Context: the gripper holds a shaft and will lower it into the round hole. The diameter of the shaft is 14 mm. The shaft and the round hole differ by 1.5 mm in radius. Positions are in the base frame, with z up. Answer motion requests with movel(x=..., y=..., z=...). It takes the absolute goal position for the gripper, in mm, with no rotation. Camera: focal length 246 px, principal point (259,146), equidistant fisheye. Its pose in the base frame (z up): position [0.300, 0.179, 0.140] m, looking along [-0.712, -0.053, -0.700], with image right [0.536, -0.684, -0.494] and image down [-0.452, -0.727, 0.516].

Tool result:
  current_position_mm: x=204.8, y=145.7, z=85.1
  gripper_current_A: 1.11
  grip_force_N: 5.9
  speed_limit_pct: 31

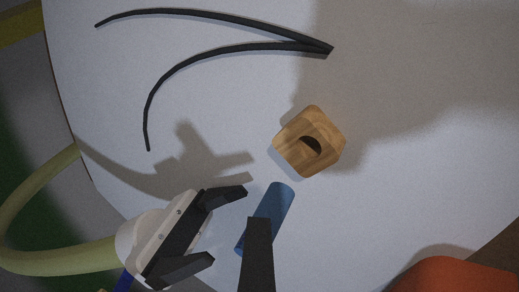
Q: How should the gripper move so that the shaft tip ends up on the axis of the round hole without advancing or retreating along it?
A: movel(x=204.7, y=146.9, z=85.1)
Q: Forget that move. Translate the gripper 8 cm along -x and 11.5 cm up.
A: movel(x=124.8, y=145.7, z=200.1)
